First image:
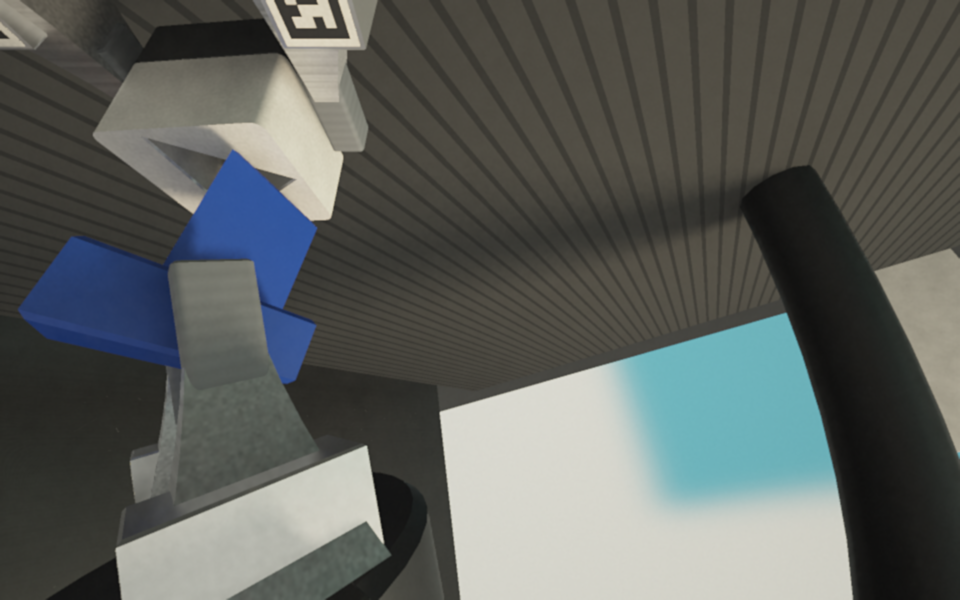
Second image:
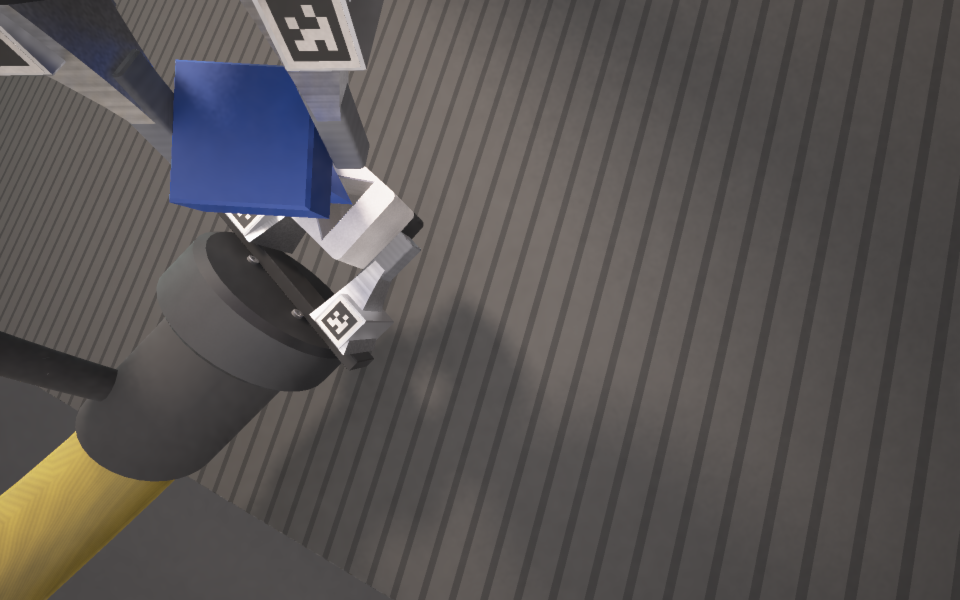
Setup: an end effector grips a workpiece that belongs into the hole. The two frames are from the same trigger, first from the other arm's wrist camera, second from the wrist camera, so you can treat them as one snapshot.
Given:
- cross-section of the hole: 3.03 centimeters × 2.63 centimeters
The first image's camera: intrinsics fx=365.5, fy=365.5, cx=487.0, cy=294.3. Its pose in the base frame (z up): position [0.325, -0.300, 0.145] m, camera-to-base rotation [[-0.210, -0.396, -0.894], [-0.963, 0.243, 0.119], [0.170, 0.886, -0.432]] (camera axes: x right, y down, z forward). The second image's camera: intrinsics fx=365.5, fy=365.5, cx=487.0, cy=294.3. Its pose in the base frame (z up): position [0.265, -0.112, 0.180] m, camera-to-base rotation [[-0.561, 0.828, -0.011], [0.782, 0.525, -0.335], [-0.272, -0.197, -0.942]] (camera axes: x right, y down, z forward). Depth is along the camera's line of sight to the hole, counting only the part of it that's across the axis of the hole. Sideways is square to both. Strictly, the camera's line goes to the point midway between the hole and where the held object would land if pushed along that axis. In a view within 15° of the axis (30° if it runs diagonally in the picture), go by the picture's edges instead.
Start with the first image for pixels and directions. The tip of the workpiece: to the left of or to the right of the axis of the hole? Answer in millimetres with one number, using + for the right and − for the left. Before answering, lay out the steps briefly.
Tip at [256, 190], hole at [229, 182]
Gap along the axis ≈ 2.6 mm
Pushed straight in, it lands at [258, 182]
Its miss has a component of 27.9 px to the right
Scale that way ≈ 4.7 px/mm
Offset = 27.9 / 4.7 = 5.9 mm
=> 5.9
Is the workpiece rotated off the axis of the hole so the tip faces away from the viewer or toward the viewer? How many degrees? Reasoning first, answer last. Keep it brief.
If it were straight, the workpiece would be seen about 57° from end-on
It's seen about 64° from end-on
Its tail end leans 64 - 57 = 7° away from the viewer, so its tip points toward the viewer
=> 7 degrees toward
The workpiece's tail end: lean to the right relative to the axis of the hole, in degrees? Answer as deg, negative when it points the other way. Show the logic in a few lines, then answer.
Tip at [256, 190]
30 mm back along its center line: [200, 294]
If it were straight, that would be at [222, 296]
The difference has a component of 21.2 px to the left
At about 5.43 px/mm, that's 21.2 / 5.43 = 3.9 mm
Its tail end leans asin(3.9 / 30) = 7° that way, so its tip points to the right
=> -7
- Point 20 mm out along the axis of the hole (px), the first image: [205, 248]
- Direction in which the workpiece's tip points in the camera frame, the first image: [0.17, -0.90, 0.39]
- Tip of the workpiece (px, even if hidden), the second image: [318, 181]
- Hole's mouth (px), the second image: [333, 197]
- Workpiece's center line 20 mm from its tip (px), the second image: [290, 164]
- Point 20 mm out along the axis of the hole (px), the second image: [301, 176]
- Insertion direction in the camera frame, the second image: [0.13, 0.10, 0.99]
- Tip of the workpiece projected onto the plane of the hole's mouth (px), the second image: [321, 184]
